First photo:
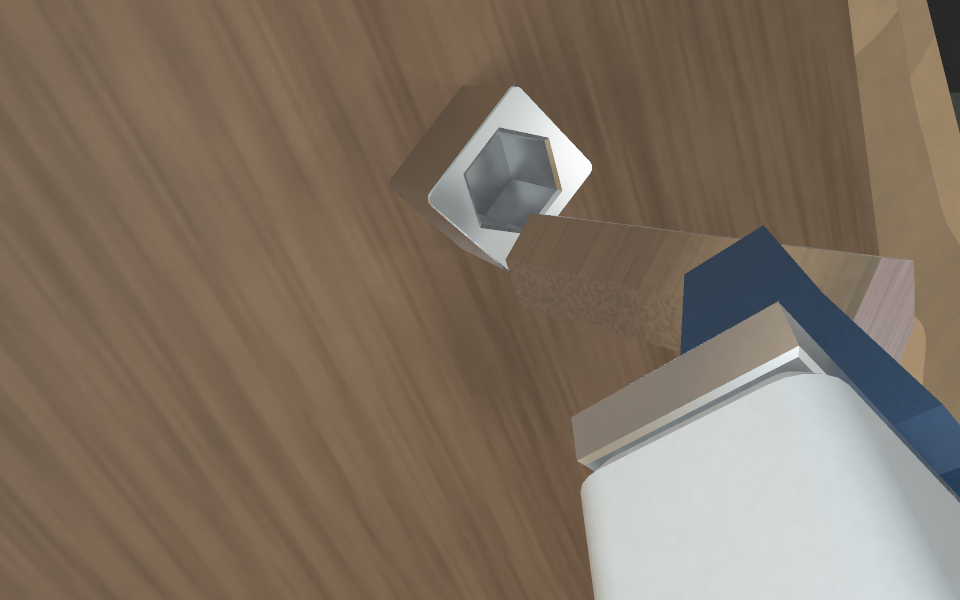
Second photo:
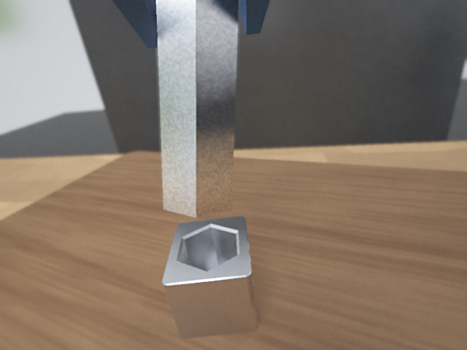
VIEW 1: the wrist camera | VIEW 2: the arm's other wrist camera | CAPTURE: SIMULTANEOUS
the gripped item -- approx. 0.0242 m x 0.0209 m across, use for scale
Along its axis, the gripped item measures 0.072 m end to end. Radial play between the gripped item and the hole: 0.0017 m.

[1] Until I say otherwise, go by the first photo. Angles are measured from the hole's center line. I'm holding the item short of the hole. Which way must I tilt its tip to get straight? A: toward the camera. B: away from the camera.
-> B
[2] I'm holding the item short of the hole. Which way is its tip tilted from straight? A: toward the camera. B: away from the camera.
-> A
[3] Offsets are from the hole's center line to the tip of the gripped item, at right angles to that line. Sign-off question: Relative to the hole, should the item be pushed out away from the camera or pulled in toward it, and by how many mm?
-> Out away from the camera, 3 mm
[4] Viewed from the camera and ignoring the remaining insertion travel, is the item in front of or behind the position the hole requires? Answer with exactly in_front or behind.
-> in_front
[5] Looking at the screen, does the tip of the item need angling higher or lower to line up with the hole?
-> Higher
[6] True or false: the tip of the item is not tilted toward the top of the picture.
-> True
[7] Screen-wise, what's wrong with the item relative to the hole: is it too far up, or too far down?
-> It's too far down on the screen.
